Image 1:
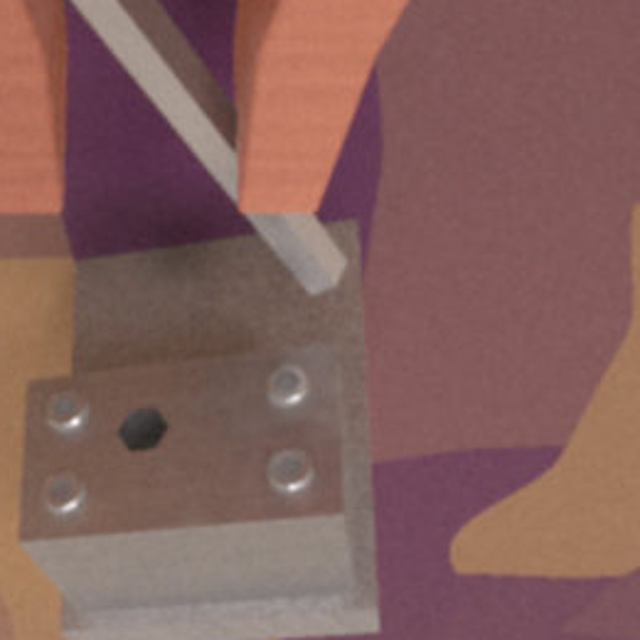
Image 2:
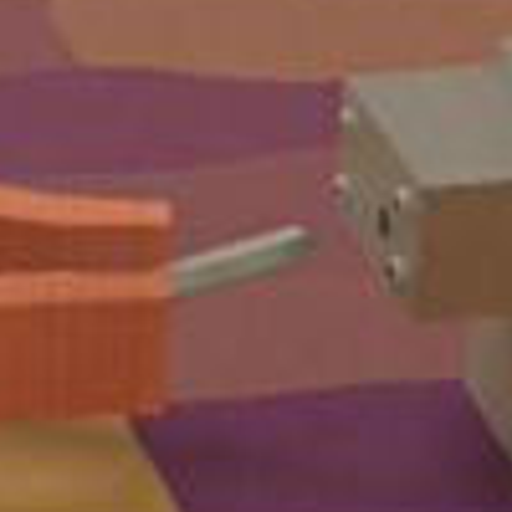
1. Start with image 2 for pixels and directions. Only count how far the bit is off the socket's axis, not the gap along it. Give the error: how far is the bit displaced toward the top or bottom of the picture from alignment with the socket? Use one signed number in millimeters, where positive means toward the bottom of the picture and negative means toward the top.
+2.0 mm

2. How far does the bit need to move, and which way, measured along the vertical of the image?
2.0 mm toward the top

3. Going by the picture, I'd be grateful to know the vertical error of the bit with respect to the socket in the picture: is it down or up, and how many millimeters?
Down, 2.0 mm

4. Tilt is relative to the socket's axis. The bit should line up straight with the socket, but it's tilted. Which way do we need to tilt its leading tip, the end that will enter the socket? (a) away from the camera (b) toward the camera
b

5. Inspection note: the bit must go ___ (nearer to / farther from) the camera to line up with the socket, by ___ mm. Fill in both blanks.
Nearer to, 25.7 mm

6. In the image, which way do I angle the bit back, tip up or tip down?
Tip down

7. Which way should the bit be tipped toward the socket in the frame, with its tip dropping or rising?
dropping

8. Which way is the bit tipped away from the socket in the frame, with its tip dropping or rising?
rising
